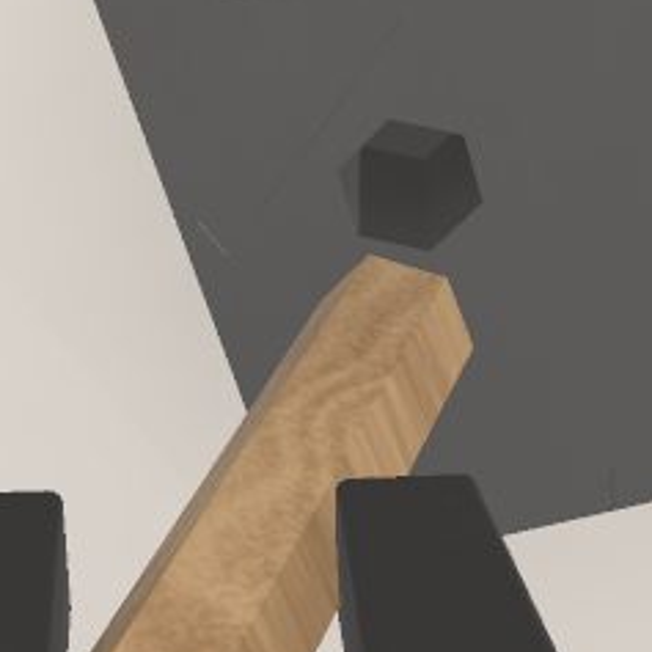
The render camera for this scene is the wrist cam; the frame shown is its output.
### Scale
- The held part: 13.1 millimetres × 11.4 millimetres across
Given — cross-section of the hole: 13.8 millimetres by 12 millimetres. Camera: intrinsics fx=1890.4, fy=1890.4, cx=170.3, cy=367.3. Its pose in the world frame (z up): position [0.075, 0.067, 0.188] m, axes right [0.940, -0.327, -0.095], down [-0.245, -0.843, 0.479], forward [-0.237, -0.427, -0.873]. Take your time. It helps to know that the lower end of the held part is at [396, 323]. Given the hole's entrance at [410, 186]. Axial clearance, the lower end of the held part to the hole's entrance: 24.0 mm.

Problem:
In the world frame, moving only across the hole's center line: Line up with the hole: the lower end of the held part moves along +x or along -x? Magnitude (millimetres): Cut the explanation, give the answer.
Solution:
1.9 mm +x
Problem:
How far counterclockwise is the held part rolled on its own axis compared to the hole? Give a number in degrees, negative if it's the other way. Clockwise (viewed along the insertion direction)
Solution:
4
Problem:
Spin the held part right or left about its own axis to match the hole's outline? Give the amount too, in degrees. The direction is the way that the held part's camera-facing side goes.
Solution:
4° right
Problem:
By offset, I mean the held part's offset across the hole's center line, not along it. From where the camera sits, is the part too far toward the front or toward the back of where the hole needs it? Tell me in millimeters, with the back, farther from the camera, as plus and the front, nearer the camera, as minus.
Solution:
+1.8 mm
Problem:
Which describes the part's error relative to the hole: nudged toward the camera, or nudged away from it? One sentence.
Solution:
It's nudged away from the camera.
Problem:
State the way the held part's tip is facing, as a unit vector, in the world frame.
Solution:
[0.32, -0.01, -0.95]
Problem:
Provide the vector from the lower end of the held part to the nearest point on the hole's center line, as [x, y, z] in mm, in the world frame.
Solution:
[1.9, 1.4, 0.0]
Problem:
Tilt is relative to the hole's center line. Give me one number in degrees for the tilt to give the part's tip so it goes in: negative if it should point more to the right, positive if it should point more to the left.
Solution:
+18°
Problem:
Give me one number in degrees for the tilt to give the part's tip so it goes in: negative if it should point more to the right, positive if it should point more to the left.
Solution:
+18°
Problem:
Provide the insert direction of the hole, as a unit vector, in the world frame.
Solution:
[0.00, 0.00, -1.00]
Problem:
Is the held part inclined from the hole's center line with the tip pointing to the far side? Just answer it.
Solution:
no
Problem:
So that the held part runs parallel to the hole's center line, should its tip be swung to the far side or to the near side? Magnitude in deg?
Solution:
4° to the far side
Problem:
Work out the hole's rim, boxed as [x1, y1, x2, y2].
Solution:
[339, 121, 480, 249]
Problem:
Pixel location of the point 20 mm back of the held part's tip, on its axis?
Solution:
[315, 461]
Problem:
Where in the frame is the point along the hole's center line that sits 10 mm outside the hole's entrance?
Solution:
[411, 231]
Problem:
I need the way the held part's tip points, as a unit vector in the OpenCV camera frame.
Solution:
[0.39, -0.53, 0.76]
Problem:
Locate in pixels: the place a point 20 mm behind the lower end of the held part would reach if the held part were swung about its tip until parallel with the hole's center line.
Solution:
[399, 449]
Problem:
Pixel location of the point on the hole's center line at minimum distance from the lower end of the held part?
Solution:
[414, 303]
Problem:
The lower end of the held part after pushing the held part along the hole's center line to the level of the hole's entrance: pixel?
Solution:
[394, 205]
